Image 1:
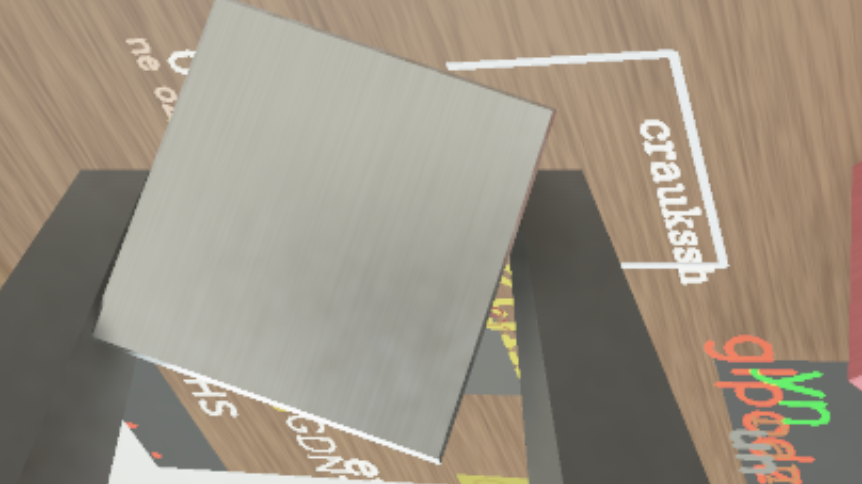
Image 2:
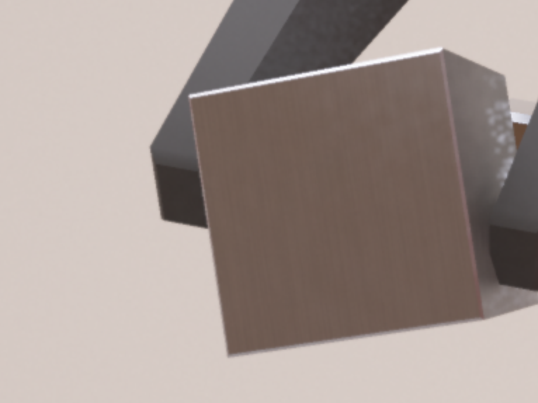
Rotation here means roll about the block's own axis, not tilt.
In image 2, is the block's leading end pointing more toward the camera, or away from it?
Toward
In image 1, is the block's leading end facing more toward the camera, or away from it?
Away
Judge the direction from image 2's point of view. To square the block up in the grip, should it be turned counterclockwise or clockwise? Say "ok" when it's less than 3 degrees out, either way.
Clockwise
